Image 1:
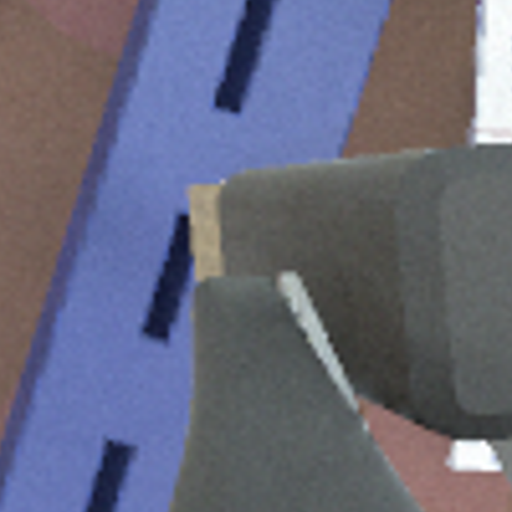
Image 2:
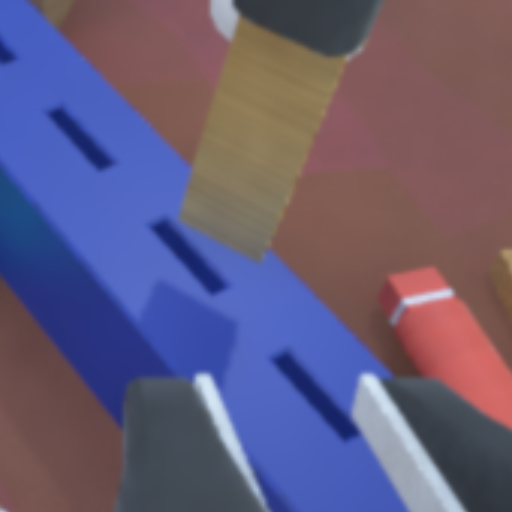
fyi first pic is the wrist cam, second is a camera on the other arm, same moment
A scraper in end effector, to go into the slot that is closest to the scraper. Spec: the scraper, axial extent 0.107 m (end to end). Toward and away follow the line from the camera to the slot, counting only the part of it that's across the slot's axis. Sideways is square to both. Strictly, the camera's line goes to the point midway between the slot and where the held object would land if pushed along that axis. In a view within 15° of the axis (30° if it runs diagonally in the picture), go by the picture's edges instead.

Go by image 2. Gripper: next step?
Twist the scraper 23° clockwise, as seen from its back end. Move the scraper 4.1 mm left and 3.2 mm away from the camera. Then push it straight in.
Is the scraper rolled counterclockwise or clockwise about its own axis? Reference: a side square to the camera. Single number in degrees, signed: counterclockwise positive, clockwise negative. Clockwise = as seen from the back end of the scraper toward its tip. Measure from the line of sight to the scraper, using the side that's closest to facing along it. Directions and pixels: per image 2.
-15
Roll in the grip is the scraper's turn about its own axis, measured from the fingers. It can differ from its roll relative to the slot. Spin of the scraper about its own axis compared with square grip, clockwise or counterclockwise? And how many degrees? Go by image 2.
Counterclockwise, 6°
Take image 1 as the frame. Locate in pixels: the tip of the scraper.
[195, 244]
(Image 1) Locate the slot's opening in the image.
[173, 278]
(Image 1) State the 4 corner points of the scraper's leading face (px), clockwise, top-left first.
[187, 187], [192, 186], [203, 301], [197, 301]
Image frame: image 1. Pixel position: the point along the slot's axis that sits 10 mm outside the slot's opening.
[185, 282]
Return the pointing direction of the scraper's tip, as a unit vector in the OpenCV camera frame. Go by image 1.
[0.03, -0.04, 1.00]
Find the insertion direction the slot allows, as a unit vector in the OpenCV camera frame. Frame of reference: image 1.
[0.03, -0.04, 1.00]
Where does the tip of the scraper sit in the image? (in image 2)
[219, 240]
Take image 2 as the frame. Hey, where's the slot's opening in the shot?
[188, 254]
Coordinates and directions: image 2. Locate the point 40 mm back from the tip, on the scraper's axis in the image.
[287, 48]
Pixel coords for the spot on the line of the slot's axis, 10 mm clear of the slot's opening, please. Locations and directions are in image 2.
[201, 215]
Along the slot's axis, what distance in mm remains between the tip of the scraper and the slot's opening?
8.6 mm
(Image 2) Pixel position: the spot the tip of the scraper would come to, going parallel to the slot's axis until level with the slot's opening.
[207, 274]
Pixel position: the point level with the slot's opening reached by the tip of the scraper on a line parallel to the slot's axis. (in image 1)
[184, 242]
